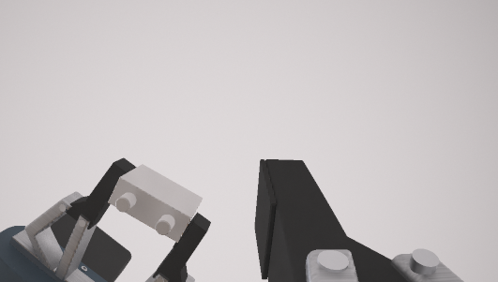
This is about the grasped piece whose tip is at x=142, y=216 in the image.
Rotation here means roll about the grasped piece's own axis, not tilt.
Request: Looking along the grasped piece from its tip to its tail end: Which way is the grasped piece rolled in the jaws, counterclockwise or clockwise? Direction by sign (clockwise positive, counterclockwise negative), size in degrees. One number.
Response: -7
